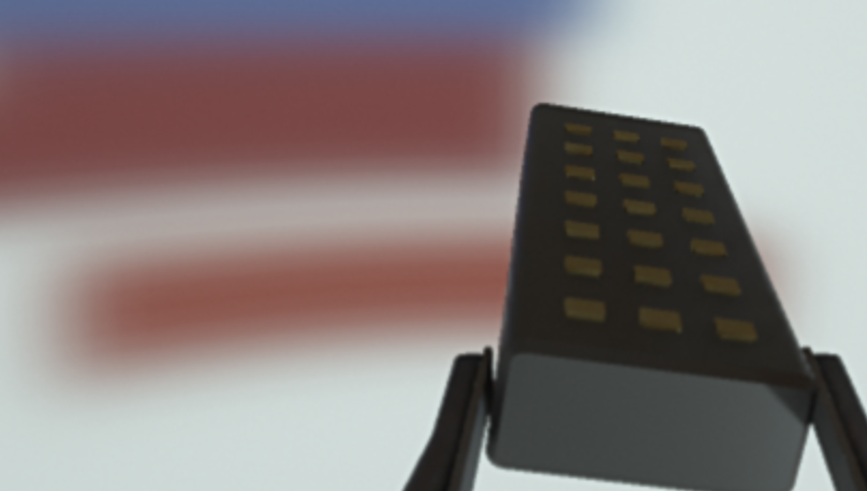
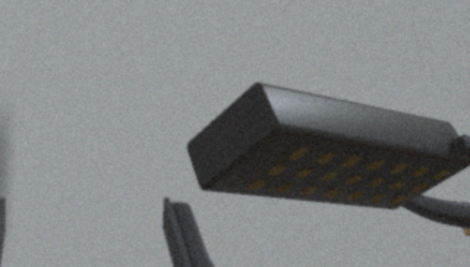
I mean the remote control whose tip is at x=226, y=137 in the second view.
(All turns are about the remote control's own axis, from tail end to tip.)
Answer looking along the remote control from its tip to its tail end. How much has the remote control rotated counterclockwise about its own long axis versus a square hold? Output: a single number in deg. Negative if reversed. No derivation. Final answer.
10
